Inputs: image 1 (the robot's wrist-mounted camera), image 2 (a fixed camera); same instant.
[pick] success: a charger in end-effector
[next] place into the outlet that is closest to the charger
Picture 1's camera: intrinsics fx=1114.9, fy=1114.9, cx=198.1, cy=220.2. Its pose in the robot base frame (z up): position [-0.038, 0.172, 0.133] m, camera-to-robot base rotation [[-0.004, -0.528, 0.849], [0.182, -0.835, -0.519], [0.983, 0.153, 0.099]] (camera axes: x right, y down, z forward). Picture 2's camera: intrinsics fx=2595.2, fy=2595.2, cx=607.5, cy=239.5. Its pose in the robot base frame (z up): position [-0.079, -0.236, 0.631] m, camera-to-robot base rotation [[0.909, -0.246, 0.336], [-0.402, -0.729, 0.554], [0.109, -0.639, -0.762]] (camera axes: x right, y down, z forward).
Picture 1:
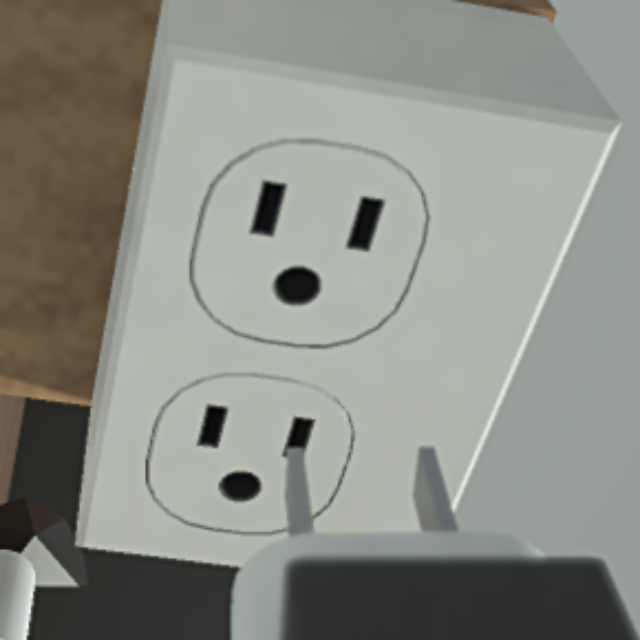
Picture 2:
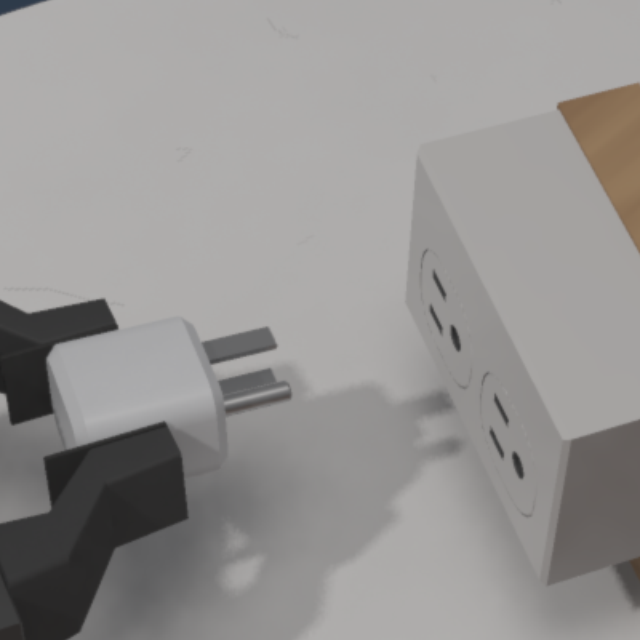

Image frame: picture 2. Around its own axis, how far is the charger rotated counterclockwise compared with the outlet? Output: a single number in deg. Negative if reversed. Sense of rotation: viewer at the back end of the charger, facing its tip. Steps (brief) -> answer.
Across its tip, its midline runs from (280,349) to (282,396)
Matched to the outlet, that would run from (282,353) to (281,391)
So it's rolled about 11° counterclockwise
=> 11
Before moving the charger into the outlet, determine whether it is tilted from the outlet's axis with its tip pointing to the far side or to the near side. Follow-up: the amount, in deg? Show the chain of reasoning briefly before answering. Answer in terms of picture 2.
If it were straight, the charger would be seen about 78° from end-on
It's seen about 79° from end-on
Its back end leans 79 - 78 = 1° to the far side, so its tip points to the near side
=> 1 deg to the near side
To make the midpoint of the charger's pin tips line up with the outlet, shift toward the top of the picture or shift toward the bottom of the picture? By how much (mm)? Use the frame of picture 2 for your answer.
1.9 mm up
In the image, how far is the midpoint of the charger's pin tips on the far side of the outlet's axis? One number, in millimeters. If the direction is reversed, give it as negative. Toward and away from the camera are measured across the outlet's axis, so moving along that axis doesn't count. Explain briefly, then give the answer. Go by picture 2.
Picture 2: tip at (281,372), outlet at (445,319)
Picture 1: tip at (354,508), outlet at (307,249)
Let g be the gap along the axis, d the offset away from picture 2's camera, and s the offset downward in picture 2
s ≈ 1.9 mm
In picture 2 it looks 38.4 mm out along the axis: 0.96 g + 0.27 d = 38.4
In picture 1 it looks 26.3 mm out along the axis: 0.56 g - 0.69 d + 0.46 s = 26.3
Solving: g = 41.0 mm, d = -3.6 mm
=> -3.6
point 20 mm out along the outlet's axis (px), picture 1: (322,345)
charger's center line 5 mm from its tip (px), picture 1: (361,545)
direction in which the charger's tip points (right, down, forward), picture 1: [-0.01, -0.50, 0.87]
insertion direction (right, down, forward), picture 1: [0.00, -0.53, 0.85]
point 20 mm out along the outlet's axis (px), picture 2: (363,341)
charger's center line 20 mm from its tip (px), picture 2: (194,394)
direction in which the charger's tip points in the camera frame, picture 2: [0.92, -0.22, 0.32]
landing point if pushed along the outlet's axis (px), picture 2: (452,325)
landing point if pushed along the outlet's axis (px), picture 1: (316,275)
